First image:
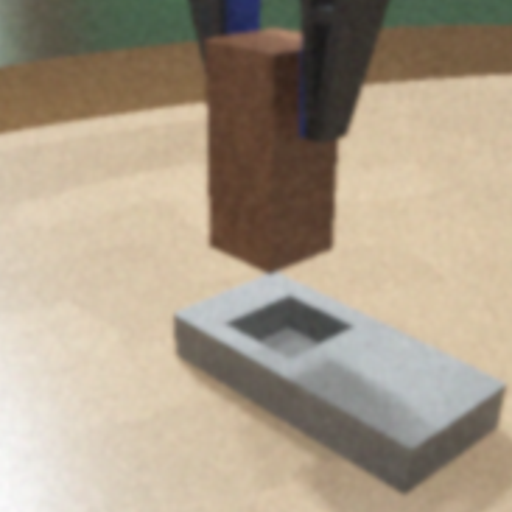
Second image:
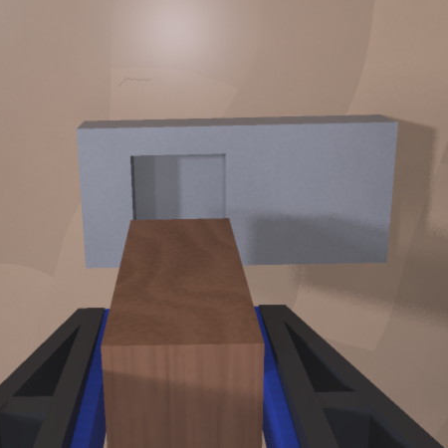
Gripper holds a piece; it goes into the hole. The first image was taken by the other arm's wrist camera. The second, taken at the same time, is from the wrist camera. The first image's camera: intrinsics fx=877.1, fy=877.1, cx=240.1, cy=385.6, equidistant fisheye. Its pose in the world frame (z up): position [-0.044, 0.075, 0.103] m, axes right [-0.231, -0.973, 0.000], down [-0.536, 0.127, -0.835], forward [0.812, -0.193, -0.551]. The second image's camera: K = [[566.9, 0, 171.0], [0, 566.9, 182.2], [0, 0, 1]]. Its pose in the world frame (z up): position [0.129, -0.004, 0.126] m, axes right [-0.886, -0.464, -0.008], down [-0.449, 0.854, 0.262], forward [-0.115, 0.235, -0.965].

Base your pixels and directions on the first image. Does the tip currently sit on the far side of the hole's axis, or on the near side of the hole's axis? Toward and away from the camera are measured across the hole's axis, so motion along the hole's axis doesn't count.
near side

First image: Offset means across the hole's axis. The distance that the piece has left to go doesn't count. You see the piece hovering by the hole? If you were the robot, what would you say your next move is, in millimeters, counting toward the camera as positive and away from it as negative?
-4.4 mm

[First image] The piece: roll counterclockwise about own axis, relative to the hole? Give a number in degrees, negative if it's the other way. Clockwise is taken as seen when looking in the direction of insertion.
0.0
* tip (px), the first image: [271, 248]
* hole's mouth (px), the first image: [289, 324]
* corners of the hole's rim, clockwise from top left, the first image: [223, 323], [289, 294], [355, 326], [289, 359]
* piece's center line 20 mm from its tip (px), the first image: [272, 152]
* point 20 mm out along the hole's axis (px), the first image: [292, 239]
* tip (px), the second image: [180, 264]
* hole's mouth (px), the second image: [179, 200]
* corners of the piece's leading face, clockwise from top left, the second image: [130, 220], [229, 218], [228, 307], [134, 309]
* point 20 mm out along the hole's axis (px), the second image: [179, 233]
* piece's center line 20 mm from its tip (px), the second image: [181, 318]
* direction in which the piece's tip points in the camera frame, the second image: [0.01, -0.26, 0.97]
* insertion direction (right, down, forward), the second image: [0.01, -0.26, 0.97]
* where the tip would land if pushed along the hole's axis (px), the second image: [180, 227]
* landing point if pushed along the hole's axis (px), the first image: [269, 334]
